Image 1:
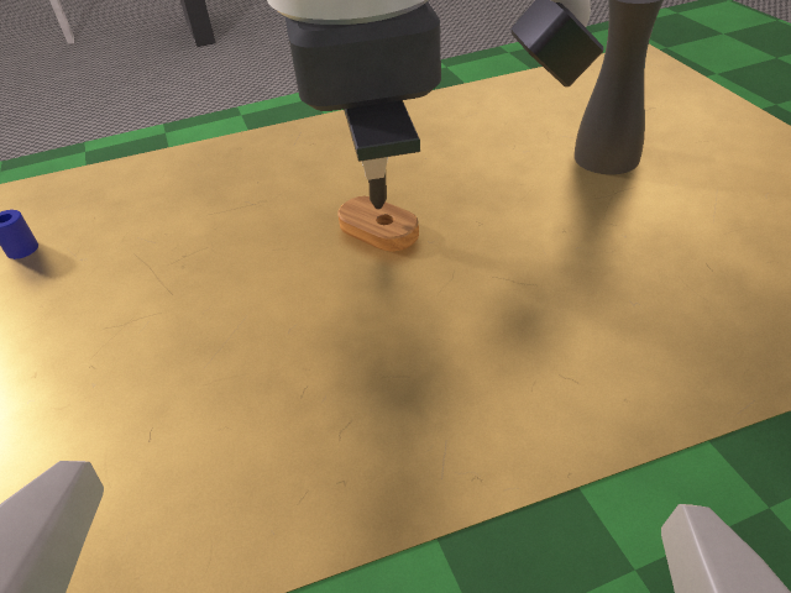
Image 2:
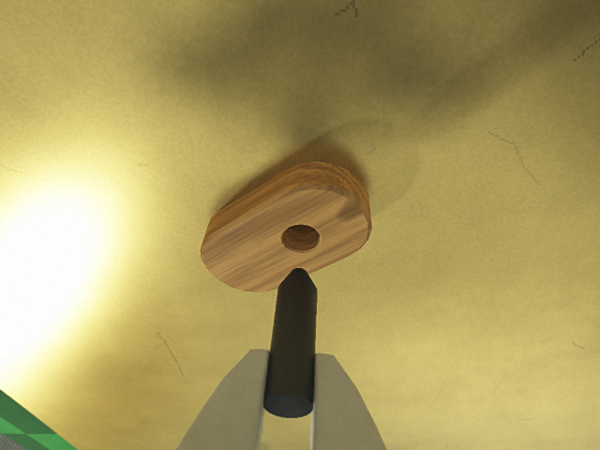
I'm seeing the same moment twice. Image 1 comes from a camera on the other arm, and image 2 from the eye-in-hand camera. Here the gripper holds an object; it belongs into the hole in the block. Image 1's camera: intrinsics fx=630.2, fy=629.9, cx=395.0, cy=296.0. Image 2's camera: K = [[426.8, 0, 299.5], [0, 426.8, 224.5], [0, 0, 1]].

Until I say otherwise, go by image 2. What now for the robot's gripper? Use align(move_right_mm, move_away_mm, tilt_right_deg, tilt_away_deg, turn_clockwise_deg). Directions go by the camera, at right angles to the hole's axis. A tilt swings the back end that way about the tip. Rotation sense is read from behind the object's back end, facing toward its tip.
align(0.0, -2.9, 1, 3, 0)
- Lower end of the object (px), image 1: [378, 207]
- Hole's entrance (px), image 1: [385, 219]
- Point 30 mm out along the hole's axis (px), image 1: [380, 170]
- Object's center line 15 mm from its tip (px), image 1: [377, 182]
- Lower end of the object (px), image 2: [299, 273]
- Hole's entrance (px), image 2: [301, 239]
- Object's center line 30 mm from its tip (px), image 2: [289, 394]
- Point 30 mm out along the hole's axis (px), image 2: [293, 349]
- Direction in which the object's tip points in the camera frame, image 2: [0.06, -0.65, 0.75]
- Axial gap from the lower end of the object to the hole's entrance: 9 mm
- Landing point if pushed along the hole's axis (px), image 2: [300, 247]
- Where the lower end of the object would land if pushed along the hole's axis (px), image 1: [379, 220]
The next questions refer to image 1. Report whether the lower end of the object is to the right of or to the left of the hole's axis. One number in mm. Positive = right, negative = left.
-3
